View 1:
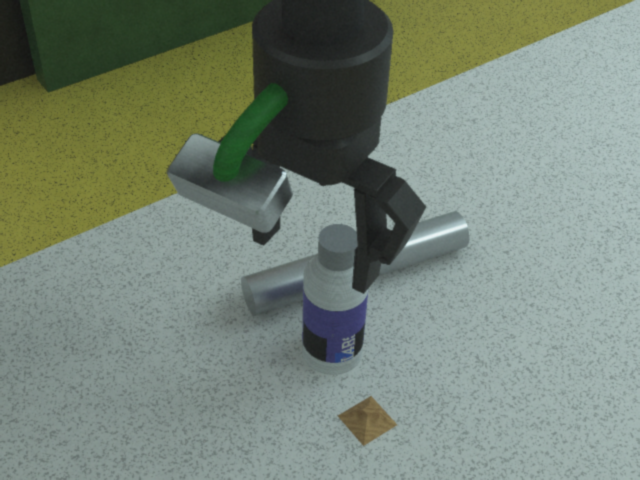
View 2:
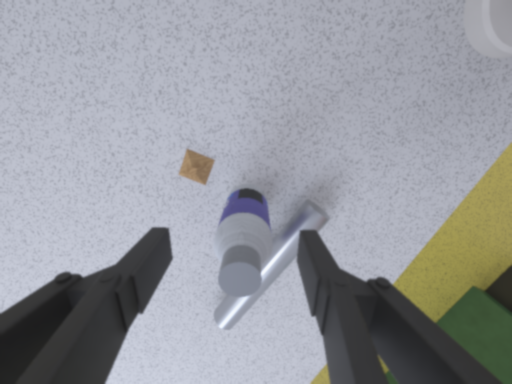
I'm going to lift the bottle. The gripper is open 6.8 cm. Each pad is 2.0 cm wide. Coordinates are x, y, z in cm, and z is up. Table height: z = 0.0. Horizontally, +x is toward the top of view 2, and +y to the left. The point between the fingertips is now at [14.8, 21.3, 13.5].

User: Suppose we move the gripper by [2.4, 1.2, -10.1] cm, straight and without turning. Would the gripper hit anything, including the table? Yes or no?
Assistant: No
